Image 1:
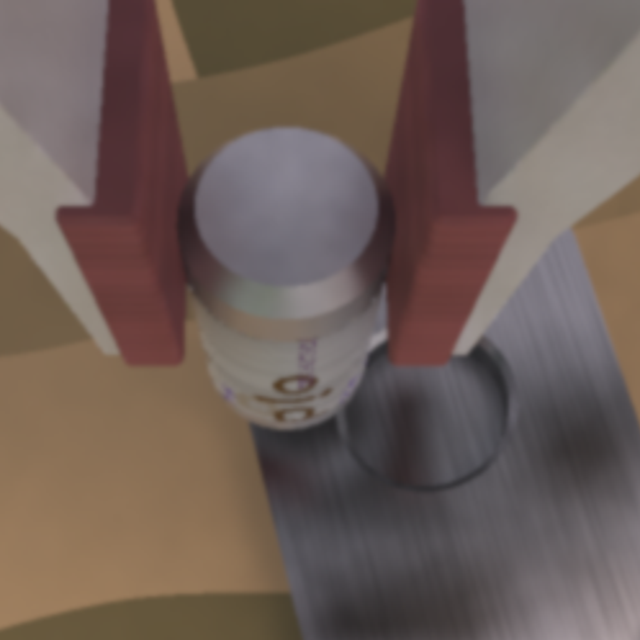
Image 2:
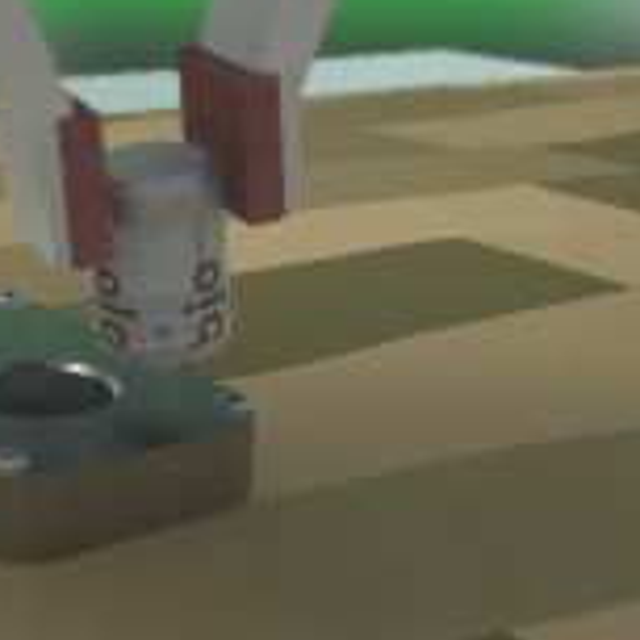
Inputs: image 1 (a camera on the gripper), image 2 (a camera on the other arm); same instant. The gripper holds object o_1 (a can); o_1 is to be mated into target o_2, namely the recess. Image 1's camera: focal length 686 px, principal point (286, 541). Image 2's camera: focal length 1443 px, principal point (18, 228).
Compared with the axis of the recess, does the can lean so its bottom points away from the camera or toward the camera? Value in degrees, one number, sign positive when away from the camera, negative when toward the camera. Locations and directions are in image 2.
9

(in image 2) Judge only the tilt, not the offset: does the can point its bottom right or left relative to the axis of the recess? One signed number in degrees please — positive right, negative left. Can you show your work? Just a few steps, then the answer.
Bottom at (164, 346)
30 mm back along its center line: (149, 162)
If it were straight, that would be at (170, 153)
The difference has a component of 22.0 px left
At about 6.85 px/mm, that's 22.0 / 6.85 = 3.2 mm
Its tail end leans asin(3.2 / 30) = 6° that way, so its bottom points right
Final answer: 6

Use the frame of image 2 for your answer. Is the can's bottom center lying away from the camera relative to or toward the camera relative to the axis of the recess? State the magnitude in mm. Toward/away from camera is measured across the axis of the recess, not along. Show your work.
Image 2: bottom at (164, 346), recess at (40, 387)
Image 1: bottom at (286, 362), recess at (425, 403)
Let g be the gap along the axis, d the offset away from image 2's camera, and s the offset to the right in image 2
s ≈ 18.9 mm
In image 2 it looks 6.5 mm out along the axis: 0.94 g + 0.35 d - 0.02 s = 6.5
In image 1 it looks 3.6 mm out along the axis: 0.31 g - 0.93 d + 0.21 s = 3.6
Solving: g = 6.4 mm, d = 2.5 mm
Final answer: away, 2.5 mm

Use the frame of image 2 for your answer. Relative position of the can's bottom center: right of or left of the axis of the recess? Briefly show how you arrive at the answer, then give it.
Bottom at (164, 346), recess at (40, 387)
Gap along the axis ≈ 6.3 mm
Pushed straight in, it lands at (163, 385)
Its miss has a component of 123.3 px right
Scale that way ≈ 6.52 px/mm
Offset = 123.3 / 6.52 = 18.9 mm
Final answer: right
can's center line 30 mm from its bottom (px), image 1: (286, 207)
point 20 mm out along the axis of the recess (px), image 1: (433, 346)
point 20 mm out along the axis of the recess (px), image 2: (41, 261)
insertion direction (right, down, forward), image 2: [0.00, 0.97, 0.24]
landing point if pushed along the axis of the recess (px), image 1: (293, 378)
